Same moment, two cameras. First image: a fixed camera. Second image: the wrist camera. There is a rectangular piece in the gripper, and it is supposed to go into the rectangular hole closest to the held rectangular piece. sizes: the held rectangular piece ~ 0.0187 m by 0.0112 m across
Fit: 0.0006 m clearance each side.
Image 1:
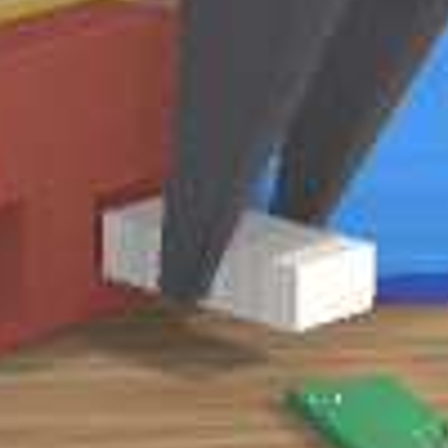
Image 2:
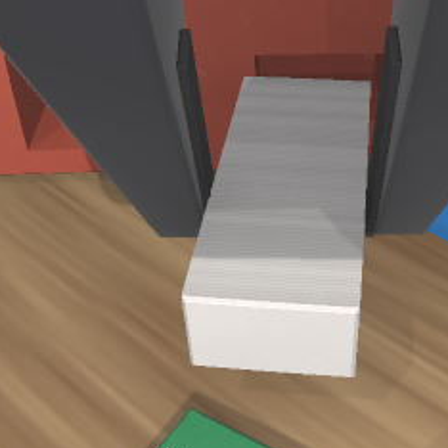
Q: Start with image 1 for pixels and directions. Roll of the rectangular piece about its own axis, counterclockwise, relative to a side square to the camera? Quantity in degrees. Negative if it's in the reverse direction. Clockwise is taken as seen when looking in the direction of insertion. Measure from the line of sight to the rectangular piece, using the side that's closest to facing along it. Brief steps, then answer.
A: Across its leading end, its midline runs from (139, 204) to (140, 261)
Square to the camera, that would run from (147, 204) to (131, 261)
So it's rolled about 23° counterclockwise
Answer: 23
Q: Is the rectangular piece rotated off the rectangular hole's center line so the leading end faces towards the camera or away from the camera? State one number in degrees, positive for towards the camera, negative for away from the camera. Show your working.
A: If it were straight, the rectangular piece would be seen about 53° from end-on
It's seen about 46° from end-on
Its back end leans 53 - 46 = 7° towards the camera, so its leading end points away from the camera
Answer: -7
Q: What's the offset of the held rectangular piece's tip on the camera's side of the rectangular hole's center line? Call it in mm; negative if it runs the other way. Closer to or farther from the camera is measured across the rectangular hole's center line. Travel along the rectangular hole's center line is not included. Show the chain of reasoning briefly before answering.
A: Image 1: leading end at (139, 232), rectangular hole at (131, 218)
Image 2: leading end at (307, 109), rectangular hole at (320, 88)
Let g be the gap along the axis, d the offset away from image 1's camera, and s the offset downward in image 1
s ≈ 2.1 mm
In image 1 it looks 2.0 mm out along the axis: 0.79 g + 0.61 d = 2.0
In image 2 it looks -2.2 mm across the axis (right is positive): 0.9 d - 0.44 s = -2.2
Solving: g = 3.6 mm, d = -1.4 mm
Answer: 1.4
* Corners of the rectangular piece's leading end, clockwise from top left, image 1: (102, 214), (176, 194), (176, 250), (103, 271)
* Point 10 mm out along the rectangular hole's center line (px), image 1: (175, 230)
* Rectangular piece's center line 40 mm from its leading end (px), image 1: (307, 280)
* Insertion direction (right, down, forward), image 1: [-0.78, -0.26, 0.57]
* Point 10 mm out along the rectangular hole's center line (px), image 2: (323, 125)
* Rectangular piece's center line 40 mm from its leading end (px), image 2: (277, 297)
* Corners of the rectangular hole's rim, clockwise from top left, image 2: (254, 55), (386, 53), (382, 120), (257, 122)
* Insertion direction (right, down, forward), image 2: [0.01, -0.67, 0.74]
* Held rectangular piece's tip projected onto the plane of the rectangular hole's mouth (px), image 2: (306, 96)
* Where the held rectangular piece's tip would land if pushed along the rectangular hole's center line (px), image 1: (123, 228)
